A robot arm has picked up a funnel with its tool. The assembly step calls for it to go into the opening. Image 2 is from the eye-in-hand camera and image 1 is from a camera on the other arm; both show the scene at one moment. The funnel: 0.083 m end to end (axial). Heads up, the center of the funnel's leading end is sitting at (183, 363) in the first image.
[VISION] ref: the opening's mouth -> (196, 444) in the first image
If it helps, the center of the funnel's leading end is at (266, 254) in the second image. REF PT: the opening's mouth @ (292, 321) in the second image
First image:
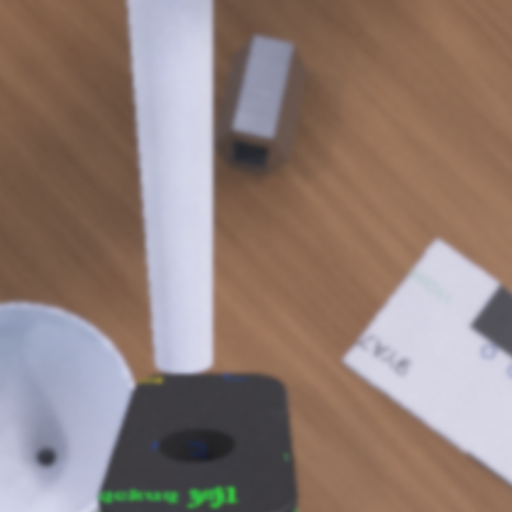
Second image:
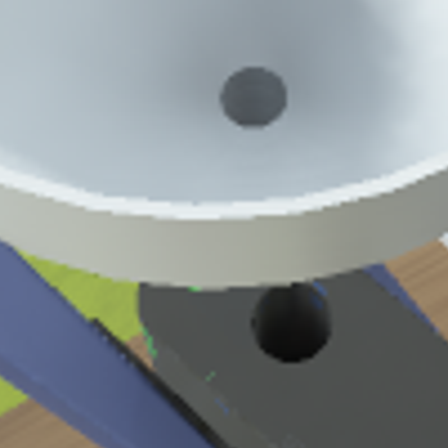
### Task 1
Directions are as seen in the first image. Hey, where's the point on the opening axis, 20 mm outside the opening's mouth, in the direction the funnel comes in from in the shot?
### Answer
(191, 275)

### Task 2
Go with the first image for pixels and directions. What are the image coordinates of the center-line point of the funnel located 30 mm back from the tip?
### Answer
(172, 49)

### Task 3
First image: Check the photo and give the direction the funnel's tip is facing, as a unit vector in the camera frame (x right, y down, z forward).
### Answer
[0.00, 0.89, 0.45]

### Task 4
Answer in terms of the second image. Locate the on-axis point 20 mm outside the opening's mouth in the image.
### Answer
(288, 255)

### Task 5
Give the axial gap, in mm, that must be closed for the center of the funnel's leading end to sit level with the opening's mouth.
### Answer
11.7 mm

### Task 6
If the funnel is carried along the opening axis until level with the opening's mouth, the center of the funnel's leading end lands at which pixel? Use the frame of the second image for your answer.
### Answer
(269, 292)

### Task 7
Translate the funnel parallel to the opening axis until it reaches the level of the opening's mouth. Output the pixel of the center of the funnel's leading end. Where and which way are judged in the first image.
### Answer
(187, 460)

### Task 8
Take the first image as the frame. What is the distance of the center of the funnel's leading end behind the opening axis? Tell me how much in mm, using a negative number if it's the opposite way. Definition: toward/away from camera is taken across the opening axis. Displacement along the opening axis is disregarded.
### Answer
-4.0

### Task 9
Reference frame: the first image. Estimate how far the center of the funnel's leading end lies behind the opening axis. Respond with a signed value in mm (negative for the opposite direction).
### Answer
-4.0

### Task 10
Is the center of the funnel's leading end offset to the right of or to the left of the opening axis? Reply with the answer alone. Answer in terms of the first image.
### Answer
left

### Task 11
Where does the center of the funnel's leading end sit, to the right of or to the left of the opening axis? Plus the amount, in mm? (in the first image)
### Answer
left, 1.1 mm

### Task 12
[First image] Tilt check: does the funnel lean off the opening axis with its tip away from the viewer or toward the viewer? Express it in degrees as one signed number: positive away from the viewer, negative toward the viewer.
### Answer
0

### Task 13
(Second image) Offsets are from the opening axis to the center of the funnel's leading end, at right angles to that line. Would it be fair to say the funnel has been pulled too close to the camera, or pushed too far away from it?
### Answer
pushed

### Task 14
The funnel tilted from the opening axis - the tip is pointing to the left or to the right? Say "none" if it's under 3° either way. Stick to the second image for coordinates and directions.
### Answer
none

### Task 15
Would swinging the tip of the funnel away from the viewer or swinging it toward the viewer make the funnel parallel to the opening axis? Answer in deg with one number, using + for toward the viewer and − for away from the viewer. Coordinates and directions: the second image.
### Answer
0
